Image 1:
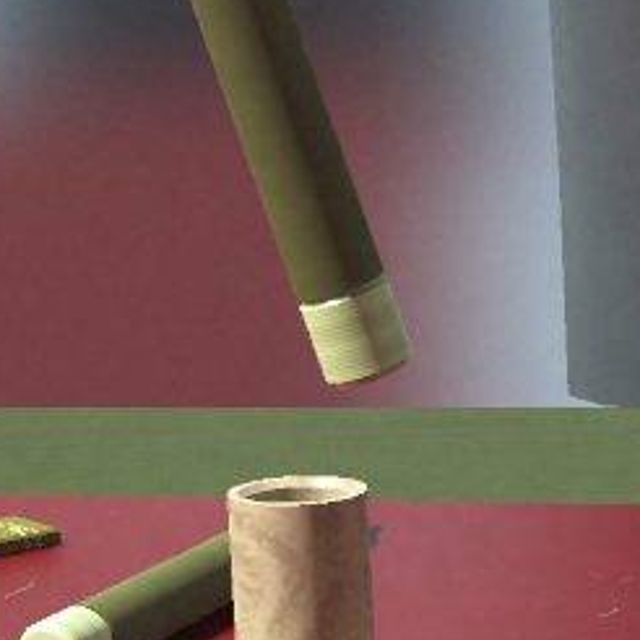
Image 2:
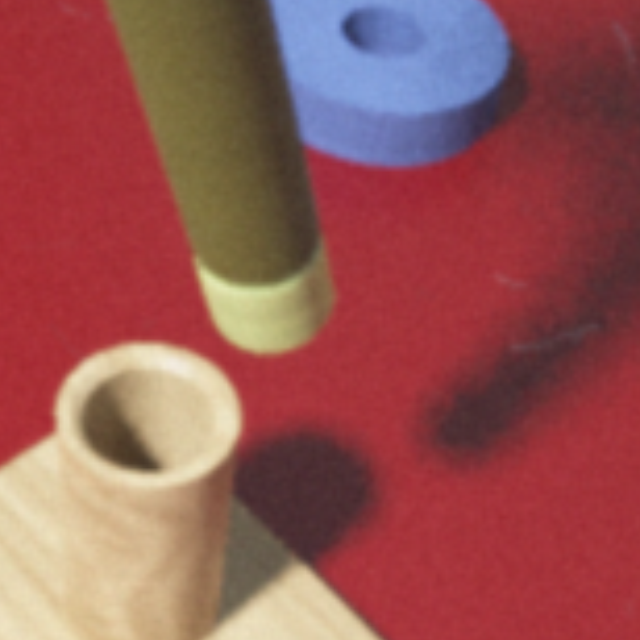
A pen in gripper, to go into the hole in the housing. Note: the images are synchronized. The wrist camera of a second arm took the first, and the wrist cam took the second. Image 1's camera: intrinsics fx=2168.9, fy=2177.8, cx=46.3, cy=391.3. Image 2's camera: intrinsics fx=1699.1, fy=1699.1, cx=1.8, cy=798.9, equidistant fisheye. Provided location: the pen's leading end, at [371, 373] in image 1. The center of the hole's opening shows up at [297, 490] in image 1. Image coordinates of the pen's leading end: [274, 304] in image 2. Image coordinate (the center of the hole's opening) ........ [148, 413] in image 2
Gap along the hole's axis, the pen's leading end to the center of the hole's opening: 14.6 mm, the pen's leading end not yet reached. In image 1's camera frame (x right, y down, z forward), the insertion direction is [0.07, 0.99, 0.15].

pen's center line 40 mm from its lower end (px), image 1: [258, 52]
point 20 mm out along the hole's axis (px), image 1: [288, 327]
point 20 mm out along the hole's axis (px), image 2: [153, 266]
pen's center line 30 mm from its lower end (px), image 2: [217, 94]
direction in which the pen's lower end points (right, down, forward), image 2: [0.27, 0.25, 0.93]
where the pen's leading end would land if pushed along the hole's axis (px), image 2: [261, 408]
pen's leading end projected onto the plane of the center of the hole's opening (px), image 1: [377, 494]
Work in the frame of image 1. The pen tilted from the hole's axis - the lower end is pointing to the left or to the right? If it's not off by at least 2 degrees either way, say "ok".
right
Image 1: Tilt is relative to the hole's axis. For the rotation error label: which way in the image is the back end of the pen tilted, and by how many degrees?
Left, 16°
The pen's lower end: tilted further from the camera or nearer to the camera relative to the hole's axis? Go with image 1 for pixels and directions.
further
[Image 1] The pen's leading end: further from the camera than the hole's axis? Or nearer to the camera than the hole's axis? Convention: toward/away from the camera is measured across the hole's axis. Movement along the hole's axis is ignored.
nearer
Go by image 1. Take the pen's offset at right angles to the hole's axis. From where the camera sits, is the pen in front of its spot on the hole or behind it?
in front
